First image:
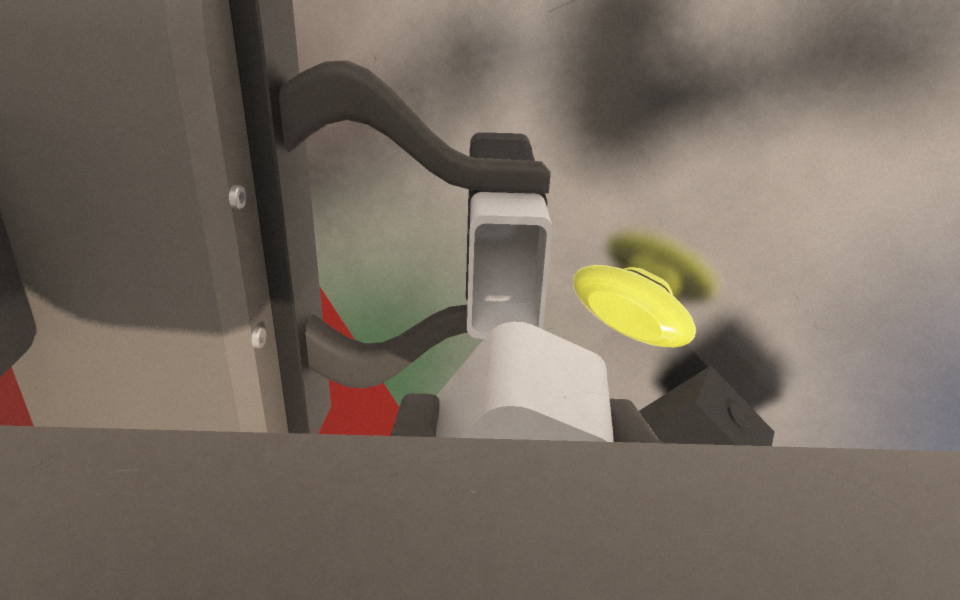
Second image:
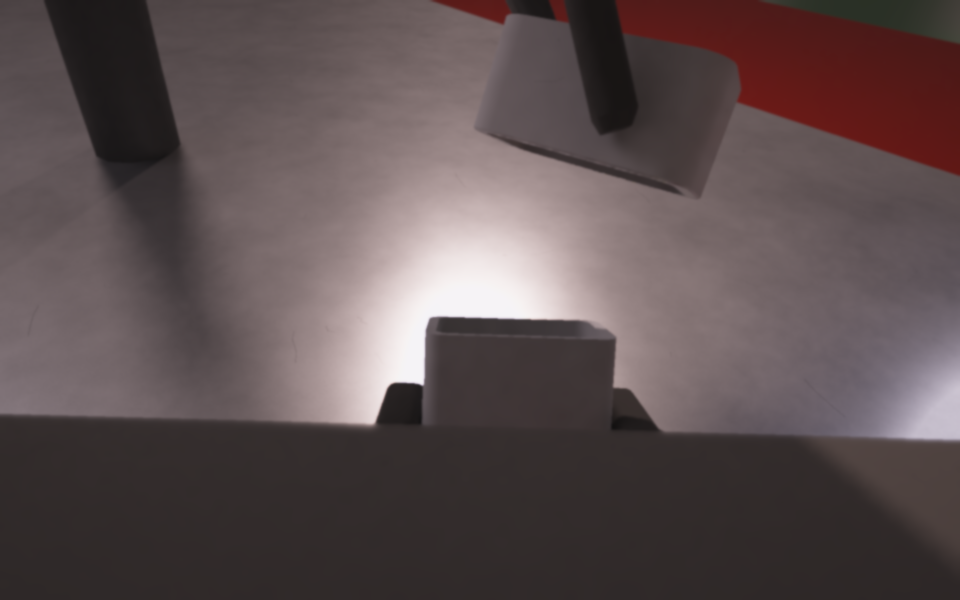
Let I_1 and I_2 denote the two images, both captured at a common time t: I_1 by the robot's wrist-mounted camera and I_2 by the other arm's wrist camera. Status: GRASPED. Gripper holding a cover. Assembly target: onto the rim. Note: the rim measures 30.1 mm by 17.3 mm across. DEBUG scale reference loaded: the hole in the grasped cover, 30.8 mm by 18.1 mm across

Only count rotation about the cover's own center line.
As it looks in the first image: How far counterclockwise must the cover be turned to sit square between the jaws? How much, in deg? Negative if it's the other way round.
+27
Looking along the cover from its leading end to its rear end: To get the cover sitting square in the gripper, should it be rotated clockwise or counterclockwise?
Clockwise
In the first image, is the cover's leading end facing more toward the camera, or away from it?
Away
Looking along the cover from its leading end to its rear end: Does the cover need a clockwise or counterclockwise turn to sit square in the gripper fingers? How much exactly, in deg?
Clockwise, 27°
